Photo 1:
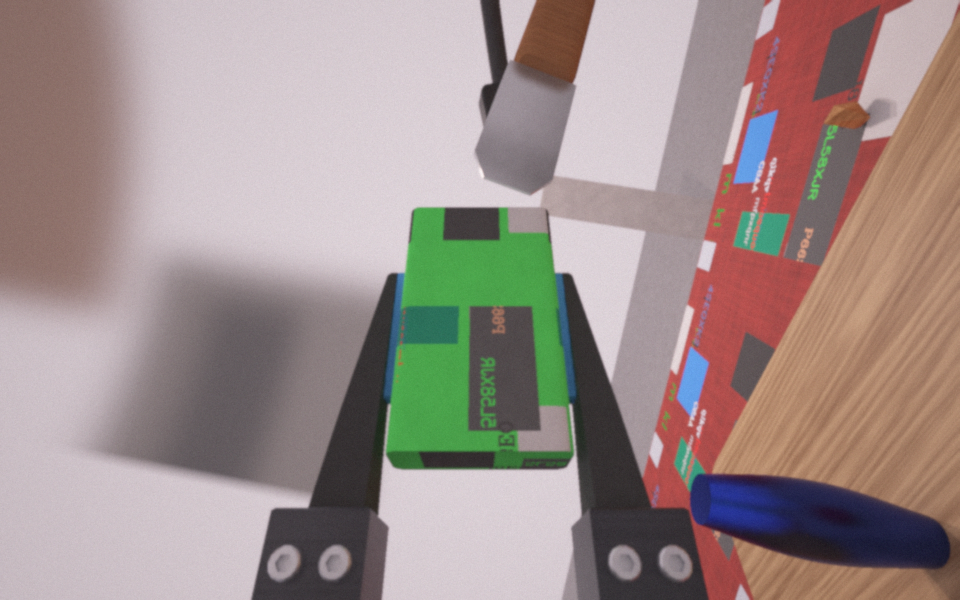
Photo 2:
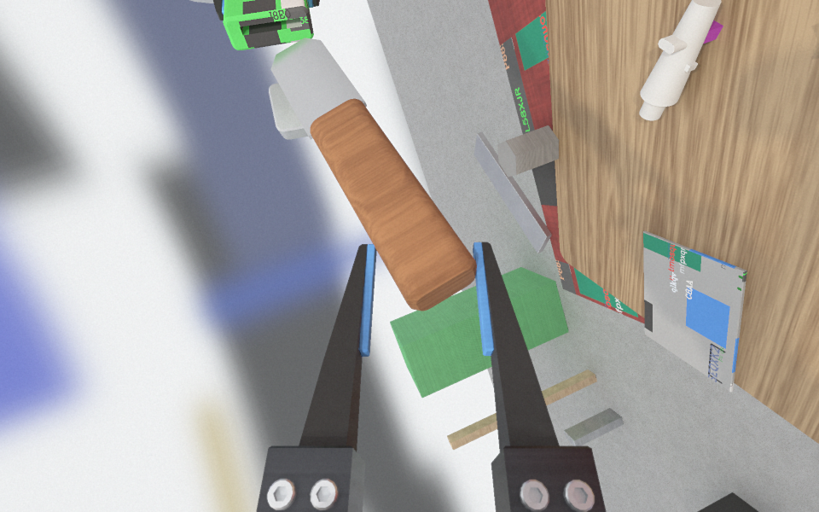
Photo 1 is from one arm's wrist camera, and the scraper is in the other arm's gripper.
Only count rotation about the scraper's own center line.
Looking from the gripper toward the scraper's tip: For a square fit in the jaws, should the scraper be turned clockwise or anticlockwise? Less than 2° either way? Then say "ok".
Clockwise
